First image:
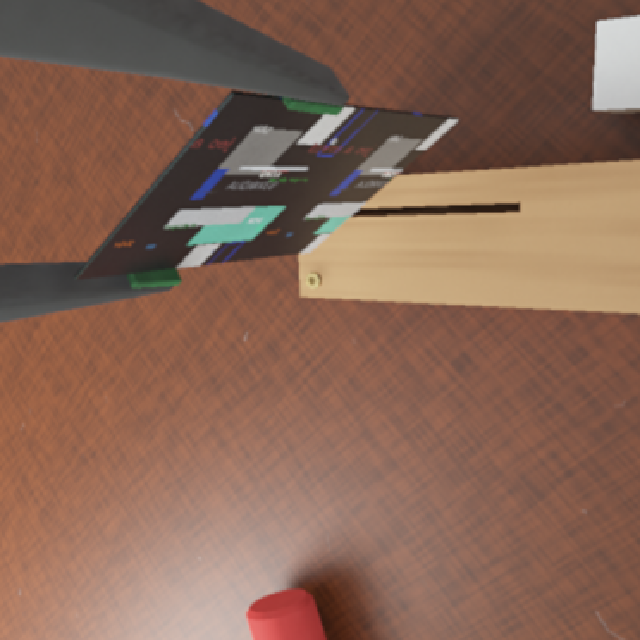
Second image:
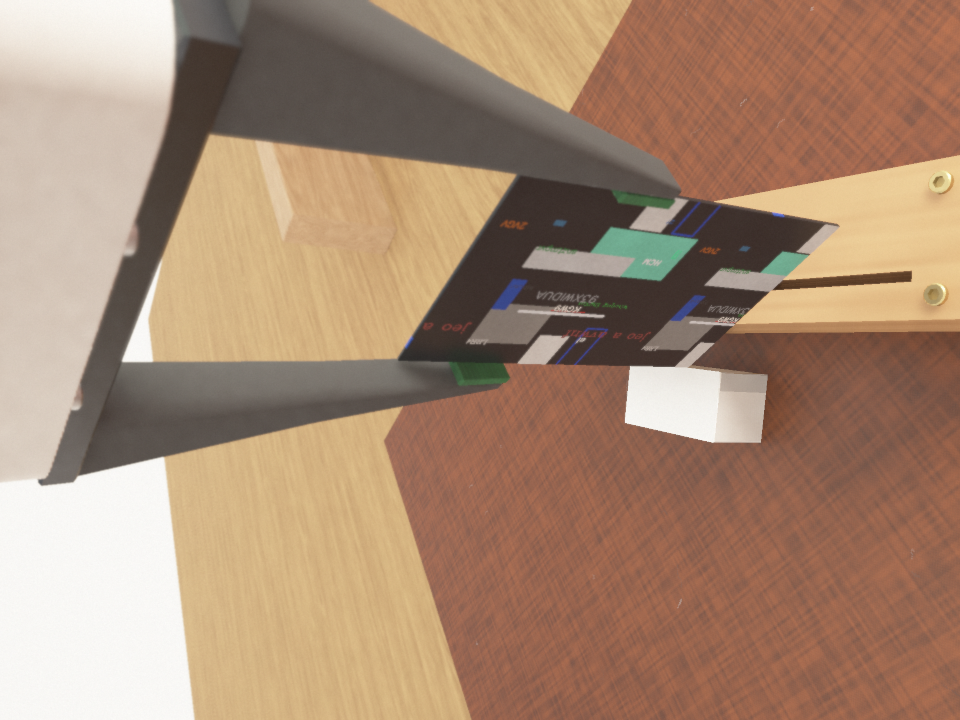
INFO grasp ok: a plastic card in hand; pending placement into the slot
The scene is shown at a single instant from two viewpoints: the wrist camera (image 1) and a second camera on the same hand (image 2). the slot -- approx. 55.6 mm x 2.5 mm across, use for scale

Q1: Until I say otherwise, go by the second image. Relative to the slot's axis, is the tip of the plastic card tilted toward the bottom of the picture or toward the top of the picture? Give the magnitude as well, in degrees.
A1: Up, 1°

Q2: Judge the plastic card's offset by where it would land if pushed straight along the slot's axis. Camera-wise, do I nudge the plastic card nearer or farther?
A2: farther

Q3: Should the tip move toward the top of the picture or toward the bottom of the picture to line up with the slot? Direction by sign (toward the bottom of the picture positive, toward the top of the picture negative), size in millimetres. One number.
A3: -6

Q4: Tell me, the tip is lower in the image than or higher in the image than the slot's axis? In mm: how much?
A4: Lower, 6 mm

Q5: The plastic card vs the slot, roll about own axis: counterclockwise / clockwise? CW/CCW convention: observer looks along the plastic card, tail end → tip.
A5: Counterclockwise

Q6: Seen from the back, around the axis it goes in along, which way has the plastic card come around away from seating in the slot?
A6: Counterclockwise

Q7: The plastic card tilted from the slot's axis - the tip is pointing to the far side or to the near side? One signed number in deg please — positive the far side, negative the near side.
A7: 1
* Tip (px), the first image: (378, 190)
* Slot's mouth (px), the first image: (416, 210)
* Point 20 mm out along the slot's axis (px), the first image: (381, 215)
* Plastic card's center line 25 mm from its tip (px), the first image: (325, 191)
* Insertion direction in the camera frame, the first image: [0.69, -0.10, 0.72]
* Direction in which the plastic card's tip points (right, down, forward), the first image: [0.70, -0.08, 0.71]
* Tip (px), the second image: (756, 302)
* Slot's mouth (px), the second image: (806, 283)
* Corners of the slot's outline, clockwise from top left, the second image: (723, 284), (912, 270), (911, 281), (722, 293)
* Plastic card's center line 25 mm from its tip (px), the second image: (683, 295)
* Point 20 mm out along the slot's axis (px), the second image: (753, 275)
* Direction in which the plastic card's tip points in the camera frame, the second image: [0.84, 0.02, 0.54]
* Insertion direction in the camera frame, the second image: [0.85, 0.05, 0.52]
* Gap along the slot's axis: 20 mm
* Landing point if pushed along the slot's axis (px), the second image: (808, 308)
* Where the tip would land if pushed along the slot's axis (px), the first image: (412, 187)
